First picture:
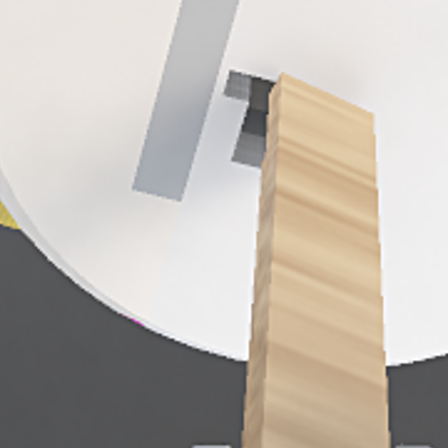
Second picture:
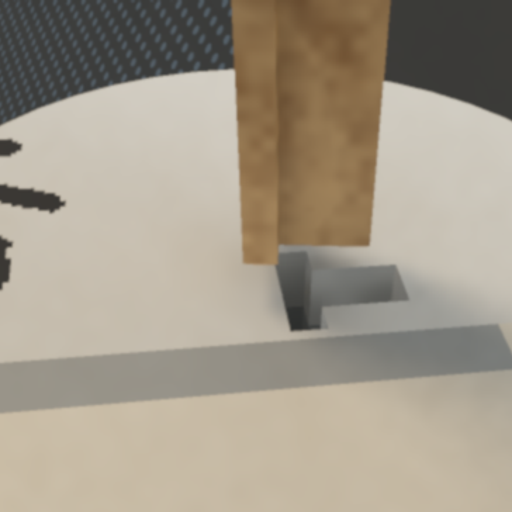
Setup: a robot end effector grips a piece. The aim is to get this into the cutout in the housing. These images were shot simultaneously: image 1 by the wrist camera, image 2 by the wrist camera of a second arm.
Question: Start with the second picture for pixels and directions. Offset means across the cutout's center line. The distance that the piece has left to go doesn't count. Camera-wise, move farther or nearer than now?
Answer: Nearer
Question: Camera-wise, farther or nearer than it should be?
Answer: Farther
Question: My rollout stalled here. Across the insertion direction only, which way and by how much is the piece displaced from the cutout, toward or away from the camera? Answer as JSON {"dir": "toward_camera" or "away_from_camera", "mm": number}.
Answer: {"dir": "away_from_camera", "mm": 2}
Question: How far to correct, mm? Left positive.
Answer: -2 mm
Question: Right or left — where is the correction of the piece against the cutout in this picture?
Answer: Right
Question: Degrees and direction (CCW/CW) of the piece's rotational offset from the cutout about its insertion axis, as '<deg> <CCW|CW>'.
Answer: 10.9 CW
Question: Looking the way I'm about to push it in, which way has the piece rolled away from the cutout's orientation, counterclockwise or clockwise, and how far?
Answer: Clockwise, 10.9°.
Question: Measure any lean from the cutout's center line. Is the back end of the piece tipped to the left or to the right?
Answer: left
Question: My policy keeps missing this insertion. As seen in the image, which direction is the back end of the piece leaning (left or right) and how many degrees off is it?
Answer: Left, 1.6 degrees
